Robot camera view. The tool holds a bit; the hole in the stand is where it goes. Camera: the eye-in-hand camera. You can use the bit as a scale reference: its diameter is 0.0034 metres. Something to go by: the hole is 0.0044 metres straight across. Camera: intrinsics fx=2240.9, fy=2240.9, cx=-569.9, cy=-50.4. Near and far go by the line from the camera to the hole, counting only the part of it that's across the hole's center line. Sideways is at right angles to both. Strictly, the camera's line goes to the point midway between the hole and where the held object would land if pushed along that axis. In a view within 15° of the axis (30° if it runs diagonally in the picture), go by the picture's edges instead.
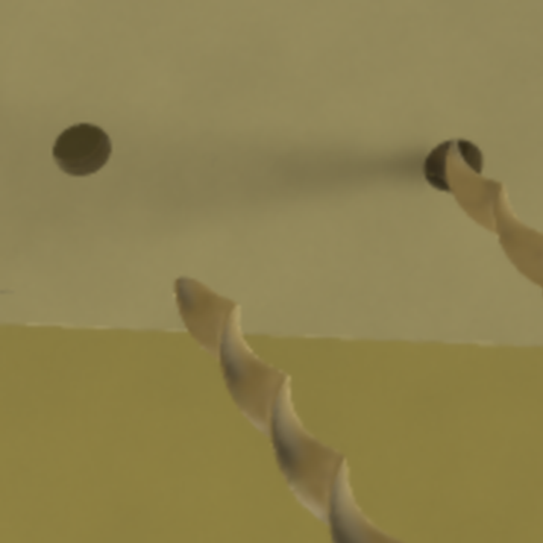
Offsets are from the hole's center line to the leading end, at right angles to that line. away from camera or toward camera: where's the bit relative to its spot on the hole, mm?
toward camera, 3 mm
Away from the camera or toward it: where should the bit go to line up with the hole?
Away from it
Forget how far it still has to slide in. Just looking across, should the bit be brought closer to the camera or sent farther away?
farther away
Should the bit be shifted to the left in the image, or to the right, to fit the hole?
It should be shifted to the left.
